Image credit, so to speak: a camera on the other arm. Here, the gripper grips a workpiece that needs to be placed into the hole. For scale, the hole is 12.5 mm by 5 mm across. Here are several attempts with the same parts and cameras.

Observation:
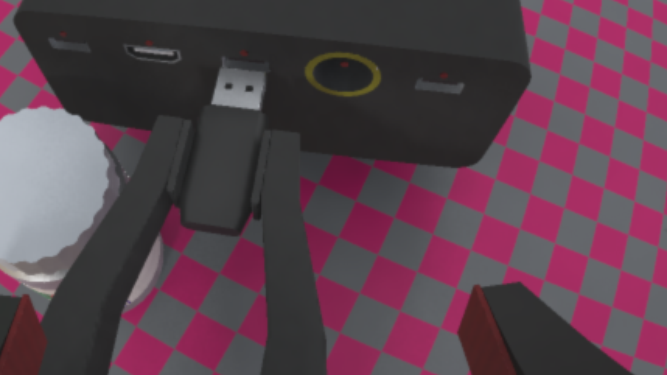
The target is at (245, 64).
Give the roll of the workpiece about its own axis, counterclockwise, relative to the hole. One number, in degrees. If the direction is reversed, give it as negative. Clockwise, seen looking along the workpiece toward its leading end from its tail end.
0
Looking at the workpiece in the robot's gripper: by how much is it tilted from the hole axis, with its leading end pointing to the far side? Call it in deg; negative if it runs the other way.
0

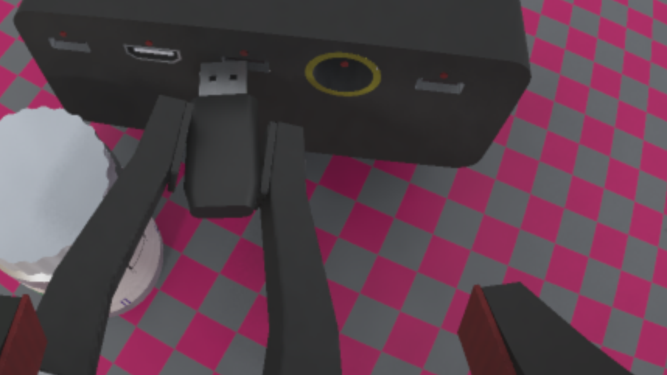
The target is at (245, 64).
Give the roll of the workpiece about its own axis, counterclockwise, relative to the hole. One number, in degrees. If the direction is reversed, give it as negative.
+2
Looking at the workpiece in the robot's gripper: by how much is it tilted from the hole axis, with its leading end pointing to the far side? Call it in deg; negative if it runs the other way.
+9

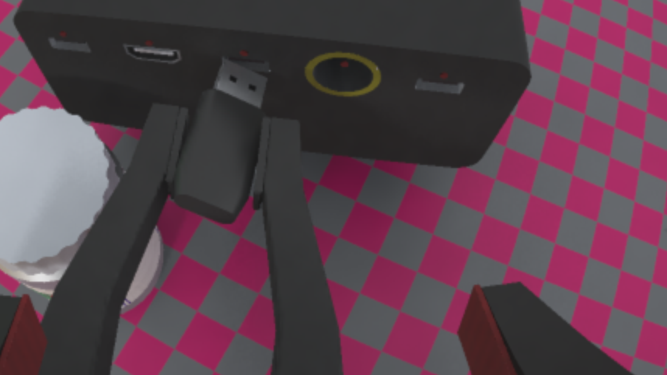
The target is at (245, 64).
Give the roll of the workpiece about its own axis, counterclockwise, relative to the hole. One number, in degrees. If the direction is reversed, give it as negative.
-25
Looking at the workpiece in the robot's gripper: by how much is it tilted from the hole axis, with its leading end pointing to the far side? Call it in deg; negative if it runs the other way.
+12

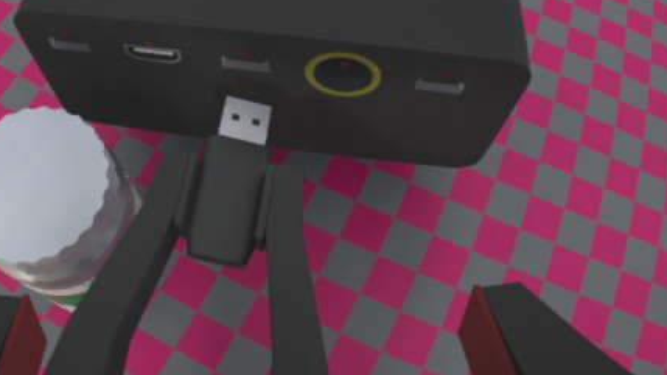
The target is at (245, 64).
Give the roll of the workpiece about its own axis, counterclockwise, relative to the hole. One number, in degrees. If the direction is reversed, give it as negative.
-14
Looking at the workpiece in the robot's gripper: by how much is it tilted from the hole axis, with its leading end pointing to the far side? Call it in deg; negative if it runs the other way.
0

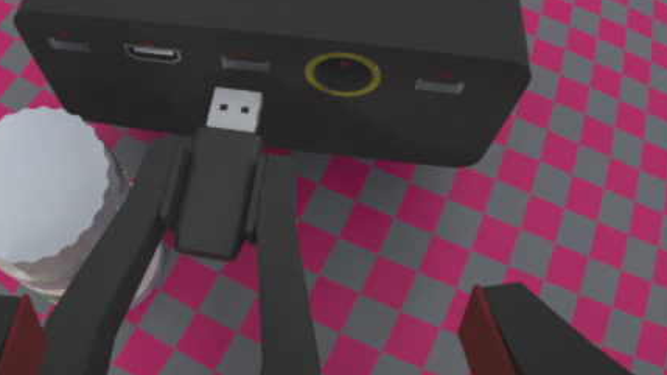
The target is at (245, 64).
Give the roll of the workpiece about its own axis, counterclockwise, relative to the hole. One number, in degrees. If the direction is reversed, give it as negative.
0
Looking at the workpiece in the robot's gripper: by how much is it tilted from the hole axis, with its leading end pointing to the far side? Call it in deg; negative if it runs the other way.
0

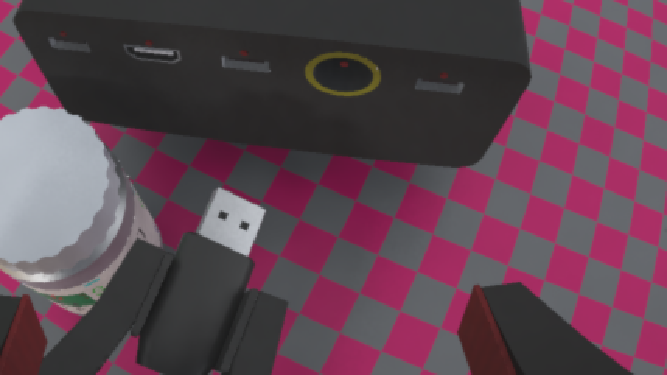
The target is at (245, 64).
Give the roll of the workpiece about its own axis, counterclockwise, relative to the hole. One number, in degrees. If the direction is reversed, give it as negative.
-24
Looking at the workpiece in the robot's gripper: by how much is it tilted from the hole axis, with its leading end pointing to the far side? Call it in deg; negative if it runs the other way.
-2

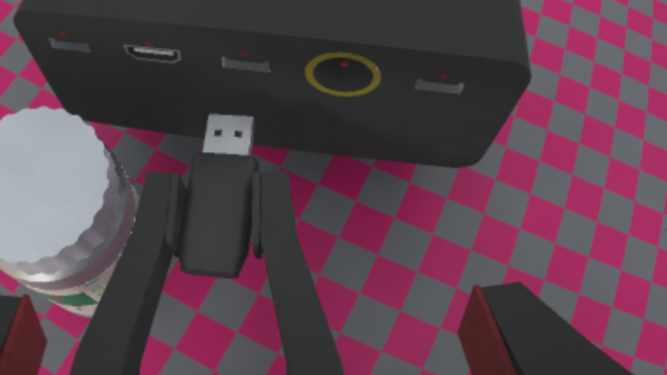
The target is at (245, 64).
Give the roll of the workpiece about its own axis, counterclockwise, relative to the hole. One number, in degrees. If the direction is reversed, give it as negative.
+2
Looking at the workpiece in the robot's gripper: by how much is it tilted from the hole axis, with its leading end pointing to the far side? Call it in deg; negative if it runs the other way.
+1

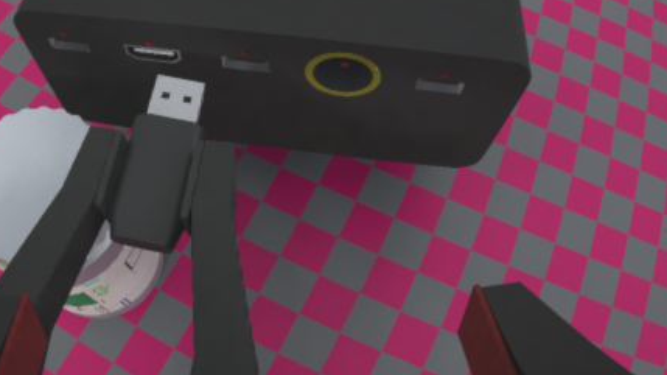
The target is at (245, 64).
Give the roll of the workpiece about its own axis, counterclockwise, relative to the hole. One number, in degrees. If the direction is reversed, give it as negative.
-9
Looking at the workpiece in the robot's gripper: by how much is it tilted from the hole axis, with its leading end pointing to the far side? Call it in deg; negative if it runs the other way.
+2
